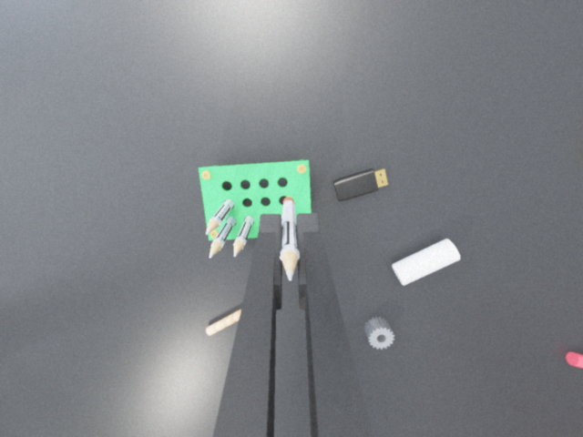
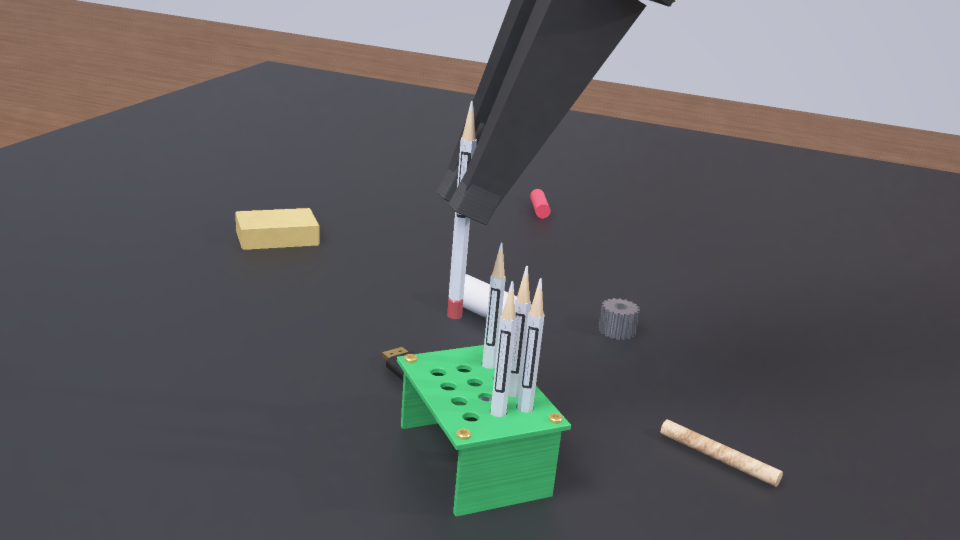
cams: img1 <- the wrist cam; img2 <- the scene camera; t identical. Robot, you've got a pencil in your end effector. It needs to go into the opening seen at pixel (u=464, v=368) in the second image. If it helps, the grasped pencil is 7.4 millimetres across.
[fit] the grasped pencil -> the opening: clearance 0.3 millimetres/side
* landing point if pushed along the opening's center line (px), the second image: [450, 365]
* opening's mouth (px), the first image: [283, 200]
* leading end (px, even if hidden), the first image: [288, 201]
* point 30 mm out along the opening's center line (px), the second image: [468, 315]
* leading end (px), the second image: [454, 317]
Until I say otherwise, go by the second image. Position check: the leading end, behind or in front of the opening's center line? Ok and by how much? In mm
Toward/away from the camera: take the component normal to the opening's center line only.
behind, 1.3 mm
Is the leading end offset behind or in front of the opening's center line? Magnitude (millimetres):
behind, 1.3 mm
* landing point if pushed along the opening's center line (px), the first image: [288, 193]
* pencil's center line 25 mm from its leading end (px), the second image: [458, 271]
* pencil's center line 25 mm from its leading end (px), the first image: [289, 211]
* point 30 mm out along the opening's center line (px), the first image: [283, 211]
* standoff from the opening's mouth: 27.5 mm
